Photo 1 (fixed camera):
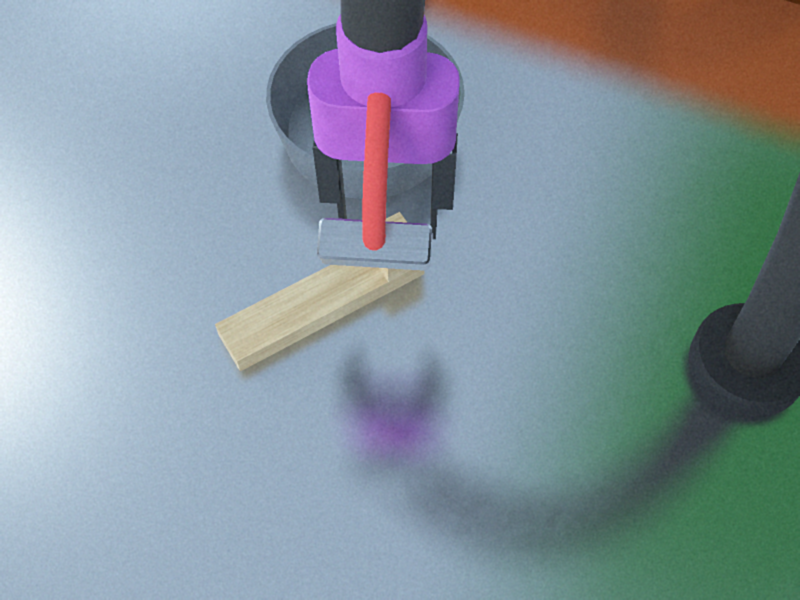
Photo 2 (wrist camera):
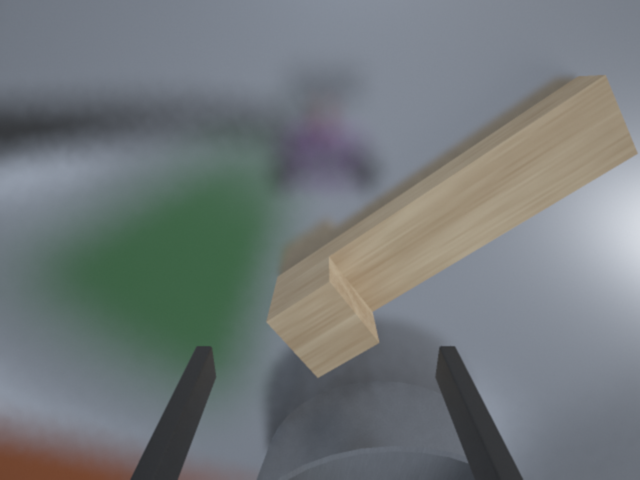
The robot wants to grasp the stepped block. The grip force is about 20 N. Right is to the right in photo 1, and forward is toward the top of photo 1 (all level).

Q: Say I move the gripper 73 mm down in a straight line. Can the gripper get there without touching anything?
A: Yes
